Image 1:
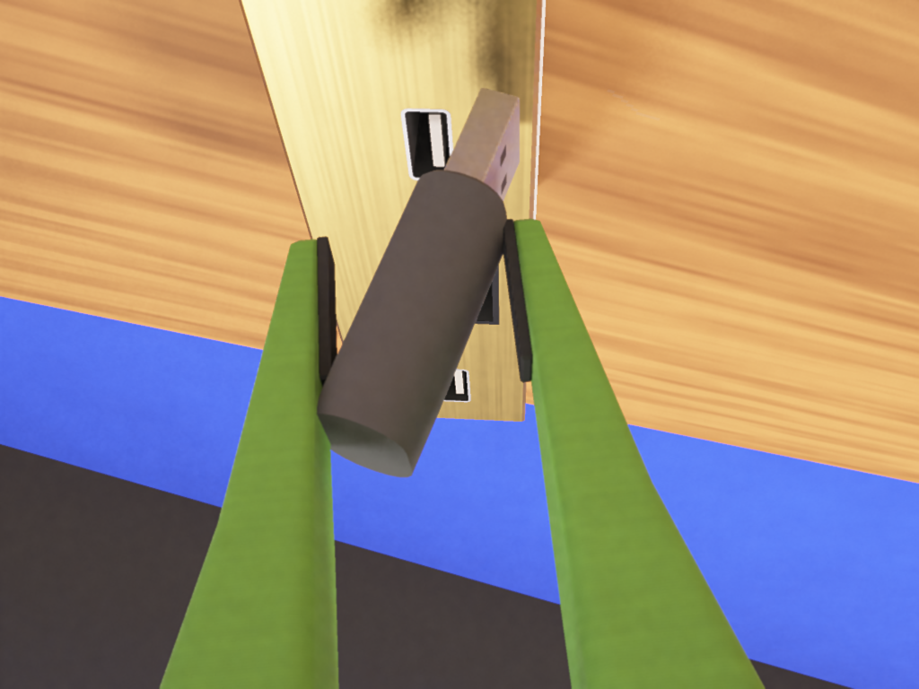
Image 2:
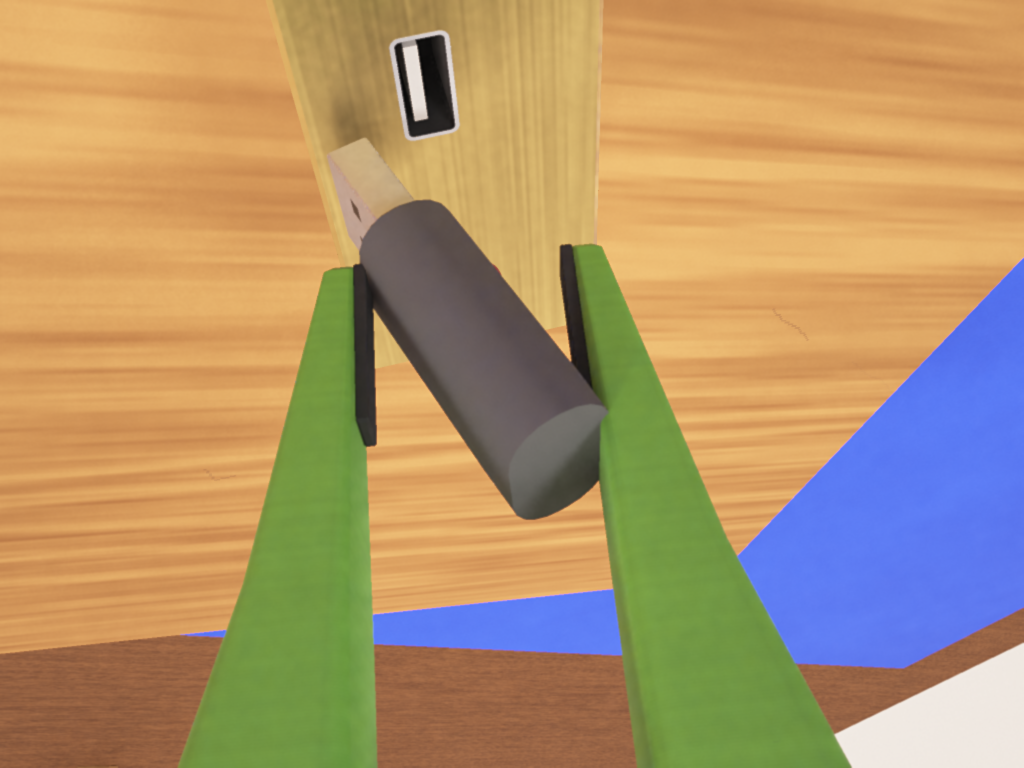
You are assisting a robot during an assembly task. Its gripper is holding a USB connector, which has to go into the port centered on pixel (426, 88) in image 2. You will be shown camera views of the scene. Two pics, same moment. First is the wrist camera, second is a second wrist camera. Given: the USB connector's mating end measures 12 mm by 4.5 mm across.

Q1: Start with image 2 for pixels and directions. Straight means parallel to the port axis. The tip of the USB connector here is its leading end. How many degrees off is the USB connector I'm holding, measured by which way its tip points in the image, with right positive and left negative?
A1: -17°

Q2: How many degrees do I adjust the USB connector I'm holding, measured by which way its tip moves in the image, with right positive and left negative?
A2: 17°
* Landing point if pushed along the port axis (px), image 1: [503, 101]
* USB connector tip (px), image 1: [501, 125]

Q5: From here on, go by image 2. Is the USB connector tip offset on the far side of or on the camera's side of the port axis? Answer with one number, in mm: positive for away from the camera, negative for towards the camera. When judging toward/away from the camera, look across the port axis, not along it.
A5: 7.7
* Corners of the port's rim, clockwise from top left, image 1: [404, 110], [446, 111], [451, 178], [412, 177]

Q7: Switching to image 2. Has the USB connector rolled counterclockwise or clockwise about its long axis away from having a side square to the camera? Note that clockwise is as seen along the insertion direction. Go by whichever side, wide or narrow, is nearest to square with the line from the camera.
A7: Clockwise
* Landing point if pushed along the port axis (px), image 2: [351, 164]
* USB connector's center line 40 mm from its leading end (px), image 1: [365, 441]
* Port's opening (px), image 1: [429, 146]
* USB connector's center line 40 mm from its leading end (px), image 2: [557, 459]
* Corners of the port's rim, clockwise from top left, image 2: [393, 43], [444, 33], [455, 128], [409, 138]

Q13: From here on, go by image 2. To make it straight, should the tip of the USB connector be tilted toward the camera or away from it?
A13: The tip should be tilted 3° toward the camera.

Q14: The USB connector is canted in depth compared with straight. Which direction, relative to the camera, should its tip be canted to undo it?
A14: Toward the camera
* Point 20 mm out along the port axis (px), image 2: [469, 234]
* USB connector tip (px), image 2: [356, 187]

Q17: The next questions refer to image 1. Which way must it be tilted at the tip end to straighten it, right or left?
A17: left
